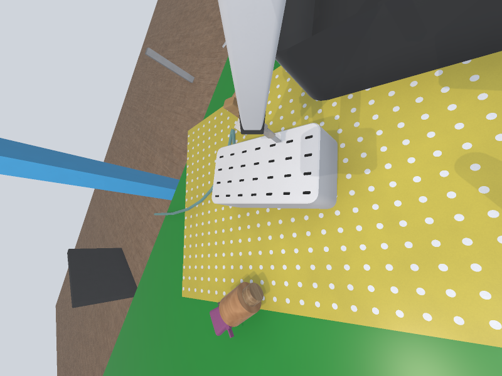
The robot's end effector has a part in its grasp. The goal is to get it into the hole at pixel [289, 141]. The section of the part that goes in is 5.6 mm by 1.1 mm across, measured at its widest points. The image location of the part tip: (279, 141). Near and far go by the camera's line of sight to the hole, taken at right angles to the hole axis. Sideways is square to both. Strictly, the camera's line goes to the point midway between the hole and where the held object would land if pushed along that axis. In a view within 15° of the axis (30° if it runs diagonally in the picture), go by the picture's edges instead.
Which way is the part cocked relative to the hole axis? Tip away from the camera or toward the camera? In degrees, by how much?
Toward, 4 degrees
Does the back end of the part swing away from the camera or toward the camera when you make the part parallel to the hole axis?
Toward
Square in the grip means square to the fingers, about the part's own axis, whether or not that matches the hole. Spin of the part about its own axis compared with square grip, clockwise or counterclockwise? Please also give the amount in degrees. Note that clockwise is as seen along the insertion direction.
Hard to tell from this view: probably between 24 degrees clockwise and 24 degrees counterclockwise. A closer look or another angle would help.
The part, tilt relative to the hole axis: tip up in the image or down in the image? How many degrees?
Down, 5 degrees
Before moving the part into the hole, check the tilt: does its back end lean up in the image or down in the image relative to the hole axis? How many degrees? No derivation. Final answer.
Up, 5 degrees
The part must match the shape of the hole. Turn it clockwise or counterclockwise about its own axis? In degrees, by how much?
Can't tell exactly from this view: somewhere between 21 degrees clockwise and 27 degrees counterclockwise. A closer look or another angle would help.
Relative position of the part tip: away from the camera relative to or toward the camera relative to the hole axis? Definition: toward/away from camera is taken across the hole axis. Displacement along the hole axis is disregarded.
Away
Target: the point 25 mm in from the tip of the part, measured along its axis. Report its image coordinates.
(261, 128)
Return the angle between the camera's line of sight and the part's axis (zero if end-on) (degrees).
45 degrees
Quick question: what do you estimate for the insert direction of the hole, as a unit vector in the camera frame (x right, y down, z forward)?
[0.66, 0.18, 0.73]
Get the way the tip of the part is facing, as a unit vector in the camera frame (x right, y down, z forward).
[0.65, 0.29, 0.70]
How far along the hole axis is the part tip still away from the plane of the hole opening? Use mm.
5.9 mm
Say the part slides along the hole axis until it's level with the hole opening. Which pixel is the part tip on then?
(282, 144)
